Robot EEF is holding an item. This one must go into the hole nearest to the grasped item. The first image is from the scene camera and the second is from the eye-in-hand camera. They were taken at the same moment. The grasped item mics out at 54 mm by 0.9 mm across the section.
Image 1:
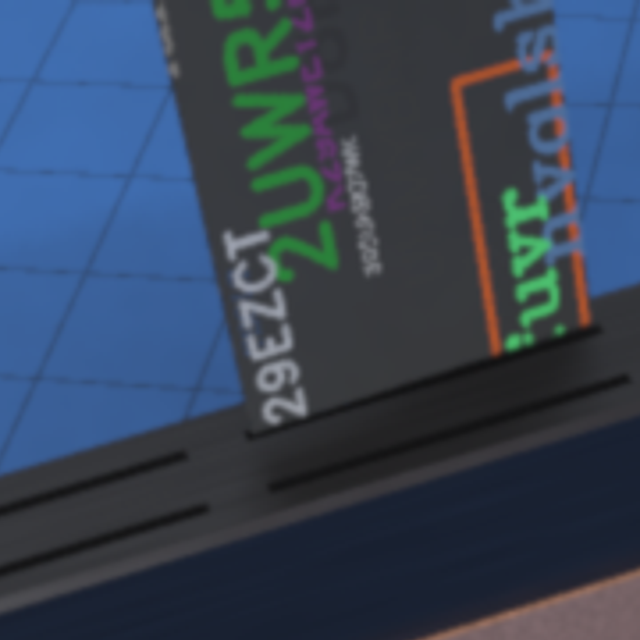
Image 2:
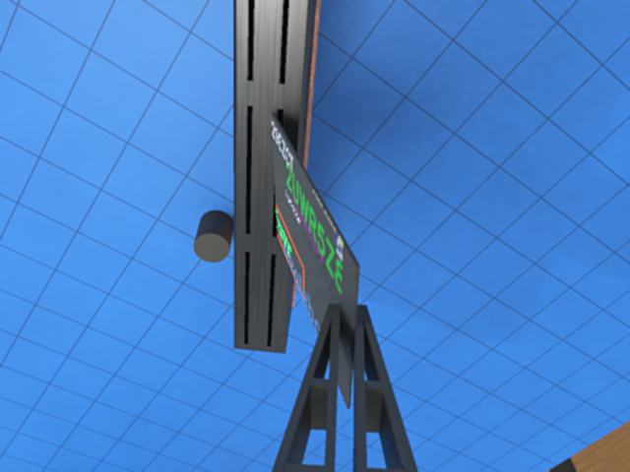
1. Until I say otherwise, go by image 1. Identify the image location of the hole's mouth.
(425, 381)
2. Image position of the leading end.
(425, 376)
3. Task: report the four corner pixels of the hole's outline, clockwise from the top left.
(245, 430), (596, 324), (602, 333), (249, 440)
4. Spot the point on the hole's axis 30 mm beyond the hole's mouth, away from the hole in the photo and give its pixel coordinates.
(410, 220)
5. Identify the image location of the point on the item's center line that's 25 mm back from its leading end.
(395, 211)
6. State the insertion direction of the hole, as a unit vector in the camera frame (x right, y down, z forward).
[0.05, 0.55, 0.83]
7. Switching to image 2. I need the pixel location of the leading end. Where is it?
(275, 179)
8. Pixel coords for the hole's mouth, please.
(277, 177)
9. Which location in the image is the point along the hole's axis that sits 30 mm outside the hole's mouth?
(266, 220)
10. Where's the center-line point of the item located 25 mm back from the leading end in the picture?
(292, 215)
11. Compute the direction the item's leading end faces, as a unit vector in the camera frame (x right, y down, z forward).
[-0.29, -0.58, 0.76]
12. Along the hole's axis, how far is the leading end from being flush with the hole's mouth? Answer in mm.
1.6 mm
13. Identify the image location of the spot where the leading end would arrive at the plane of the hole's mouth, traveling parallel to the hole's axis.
(276, 177)
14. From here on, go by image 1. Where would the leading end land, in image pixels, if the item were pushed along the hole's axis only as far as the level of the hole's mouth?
(425, 384)
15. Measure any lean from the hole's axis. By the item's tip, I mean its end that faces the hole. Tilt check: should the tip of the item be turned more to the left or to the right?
left
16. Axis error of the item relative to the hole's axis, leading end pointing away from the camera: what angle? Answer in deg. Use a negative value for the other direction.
-20
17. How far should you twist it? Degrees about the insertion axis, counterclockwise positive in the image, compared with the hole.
-5
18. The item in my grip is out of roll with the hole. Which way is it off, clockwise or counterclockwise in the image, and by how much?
Counterclockwise, by 5°.
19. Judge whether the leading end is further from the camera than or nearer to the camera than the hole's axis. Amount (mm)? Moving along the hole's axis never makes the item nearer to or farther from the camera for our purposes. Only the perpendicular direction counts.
0.5 mm nearer
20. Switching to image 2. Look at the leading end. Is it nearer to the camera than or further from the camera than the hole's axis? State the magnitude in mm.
0.1 mm nearer
